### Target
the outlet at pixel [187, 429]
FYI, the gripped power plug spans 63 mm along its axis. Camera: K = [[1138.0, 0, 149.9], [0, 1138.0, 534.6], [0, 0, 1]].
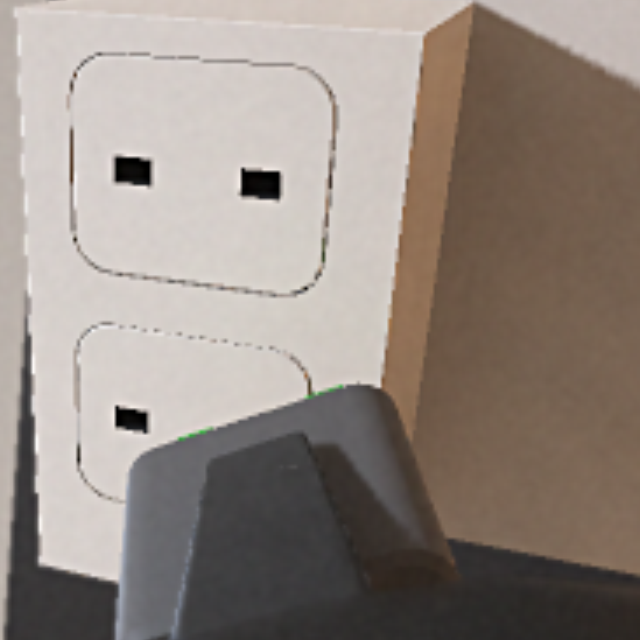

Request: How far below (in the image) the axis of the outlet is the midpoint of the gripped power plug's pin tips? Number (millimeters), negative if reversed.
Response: -10.4
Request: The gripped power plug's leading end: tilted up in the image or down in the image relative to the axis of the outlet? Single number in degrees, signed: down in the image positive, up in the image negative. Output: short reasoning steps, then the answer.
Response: Leading end at (261, 421)
10 mm back along its center line: (265, 449)
If it were straight, that would be at (242, 446)
The difference has a component of 1.9 px down in the image
At about 5.8 px/mm, that's 1.9 / 5.8 = 0.3 mm
Its rear end leans asin(0.3 / 10) = 2° that way, so its leading end points up in the image
So: -2
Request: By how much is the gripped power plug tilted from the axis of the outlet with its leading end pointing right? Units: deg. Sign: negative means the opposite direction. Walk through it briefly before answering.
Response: Leading end at (261, 421)
10 mm back along its center line: (265, 449)
If it were straight, that would be at (242, 446)
The difference has a component of 21.9 px right
At about 6.24 px/mm, that's 21.9 / 6.24 = 3.5 mm
Its rear end leans asin(3.5 / 10) = 20° that way, so its leading end points left
So: -20
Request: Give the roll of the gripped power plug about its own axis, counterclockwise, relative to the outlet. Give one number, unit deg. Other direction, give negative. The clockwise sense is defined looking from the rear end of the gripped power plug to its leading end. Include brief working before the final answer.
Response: Across its leading end, its midline runs from (179, 447) to (345, 393)
Matched to the outlet, that would run from (174, 419) to (348, 422)
So it's rolled about 21° counterclockwise
So: 21
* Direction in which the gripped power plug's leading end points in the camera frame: [0.02, -0.53, 0.85]
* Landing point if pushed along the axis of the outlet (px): (284, 391)
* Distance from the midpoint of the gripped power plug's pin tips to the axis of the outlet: 20.3 mm
